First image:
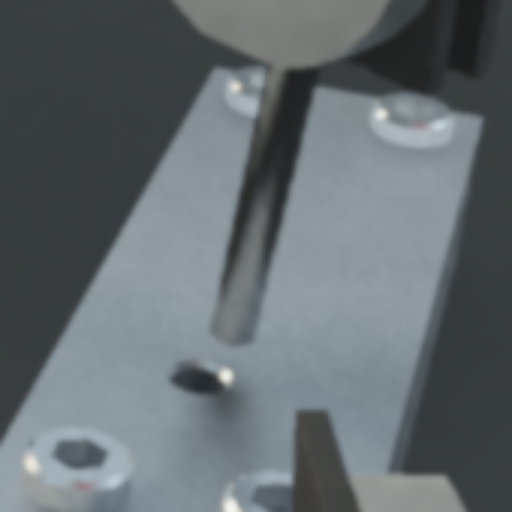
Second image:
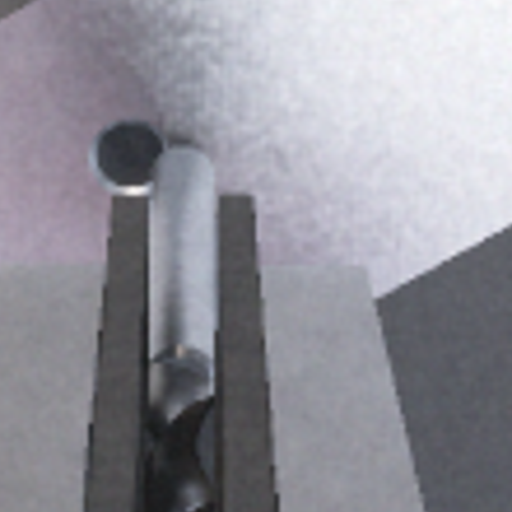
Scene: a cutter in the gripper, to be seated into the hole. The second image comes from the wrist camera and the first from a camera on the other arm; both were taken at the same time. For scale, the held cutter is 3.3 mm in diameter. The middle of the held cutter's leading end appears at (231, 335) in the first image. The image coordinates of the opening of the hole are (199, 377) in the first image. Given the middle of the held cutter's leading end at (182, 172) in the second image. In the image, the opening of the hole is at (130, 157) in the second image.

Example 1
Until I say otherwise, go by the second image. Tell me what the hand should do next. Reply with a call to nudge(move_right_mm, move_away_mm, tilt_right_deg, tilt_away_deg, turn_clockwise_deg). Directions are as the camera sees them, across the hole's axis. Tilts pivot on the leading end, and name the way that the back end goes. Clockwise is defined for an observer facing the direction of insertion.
nudge(-2.8, 0.1, 0, -5, 0)
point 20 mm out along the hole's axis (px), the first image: (236, 104)
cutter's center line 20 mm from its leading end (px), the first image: (292, 72)
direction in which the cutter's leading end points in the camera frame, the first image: [-0.15, 0.85, 0.51]
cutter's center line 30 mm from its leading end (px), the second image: (180, 481)
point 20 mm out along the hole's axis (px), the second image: (120, 301)
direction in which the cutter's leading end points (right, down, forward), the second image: [0.01, -0.34, 0.94]
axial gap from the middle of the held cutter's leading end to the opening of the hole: 0.0023 m
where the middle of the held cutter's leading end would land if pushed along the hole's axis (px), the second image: (182, 158)
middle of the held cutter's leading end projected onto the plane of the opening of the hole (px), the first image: (227, 365)
